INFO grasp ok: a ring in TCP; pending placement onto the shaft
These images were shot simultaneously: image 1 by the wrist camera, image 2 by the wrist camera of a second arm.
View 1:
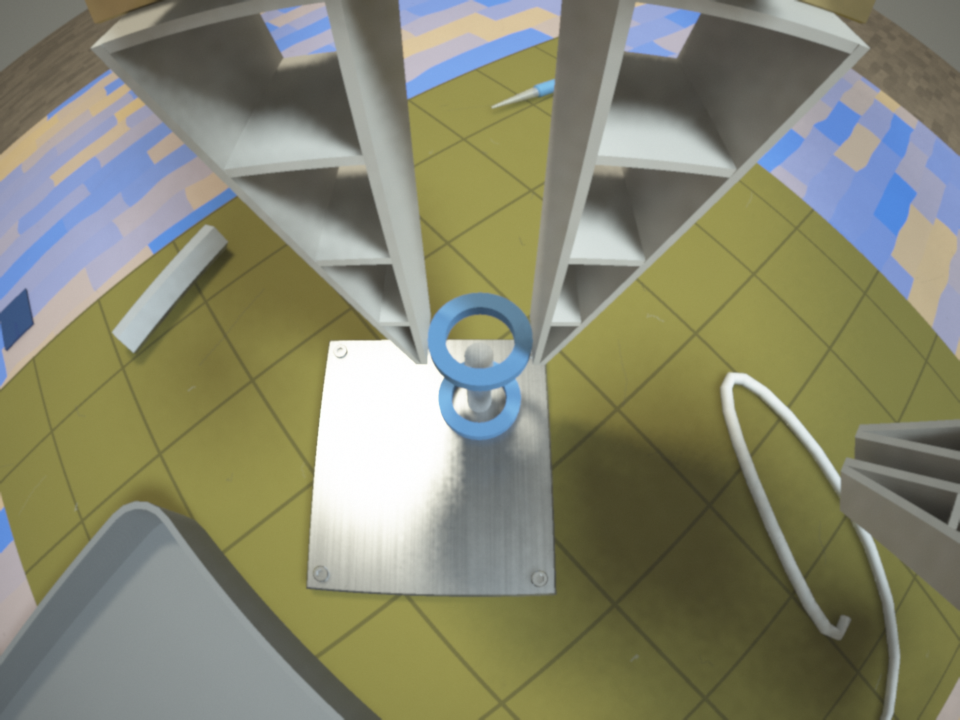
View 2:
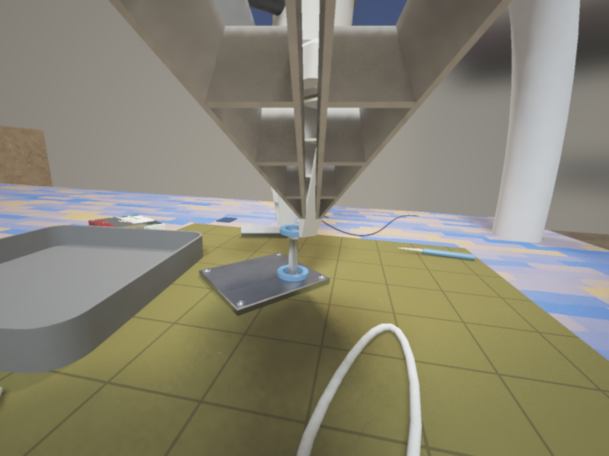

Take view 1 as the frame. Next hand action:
It's lined up and straight, so slide it straight on.
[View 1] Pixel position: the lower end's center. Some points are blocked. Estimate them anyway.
(480, 344)
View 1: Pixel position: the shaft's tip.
(478, 355)
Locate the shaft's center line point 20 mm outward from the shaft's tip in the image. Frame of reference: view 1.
(478, 320)
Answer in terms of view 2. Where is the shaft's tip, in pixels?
(294, 238)
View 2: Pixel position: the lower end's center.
(295, 232)
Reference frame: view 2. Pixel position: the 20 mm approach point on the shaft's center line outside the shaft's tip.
(295, 216)
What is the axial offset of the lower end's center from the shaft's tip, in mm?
4.9 mm
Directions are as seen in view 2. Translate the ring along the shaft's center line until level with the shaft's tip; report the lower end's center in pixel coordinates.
(295, 237)
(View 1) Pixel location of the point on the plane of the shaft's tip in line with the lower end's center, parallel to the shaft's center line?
(480, 351)
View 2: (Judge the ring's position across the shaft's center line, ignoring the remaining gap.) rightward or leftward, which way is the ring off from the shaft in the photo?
rightward
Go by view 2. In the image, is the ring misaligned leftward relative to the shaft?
No
